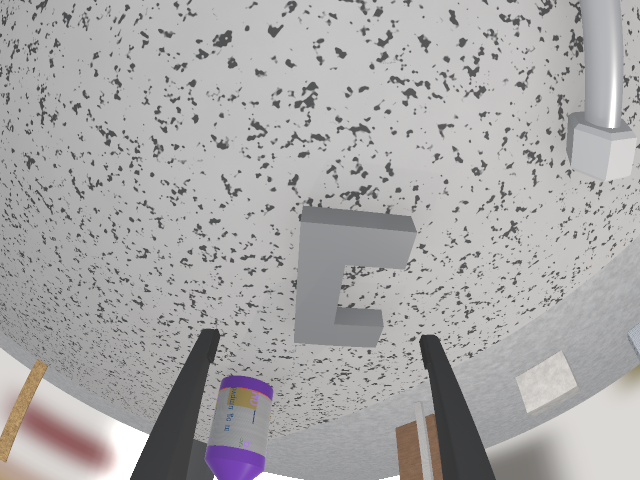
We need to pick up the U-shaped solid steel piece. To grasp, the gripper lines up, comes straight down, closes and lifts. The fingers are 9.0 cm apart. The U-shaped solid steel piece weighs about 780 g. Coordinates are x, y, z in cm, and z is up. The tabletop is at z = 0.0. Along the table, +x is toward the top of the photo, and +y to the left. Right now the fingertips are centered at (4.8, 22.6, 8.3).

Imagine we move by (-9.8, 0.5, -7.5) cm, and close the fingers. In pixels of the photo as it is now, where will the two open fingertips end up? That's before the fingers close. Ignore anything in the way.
(262, 330) and (371, 333)

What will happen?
A finger hits the U-shaped solid steel piece on the way in.

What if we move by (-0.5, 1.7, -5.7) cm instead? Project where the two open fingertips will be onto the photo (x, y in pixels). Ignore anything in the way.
(218, 258) and (370, 263)

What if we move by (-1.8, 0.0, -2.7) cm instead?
(238, 311) and (403, 315)

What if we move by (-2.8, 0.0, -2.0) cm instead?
(239, 333) and (402, 337)

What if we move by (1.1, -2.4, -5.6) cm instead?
(283, 238) and (443, 242)
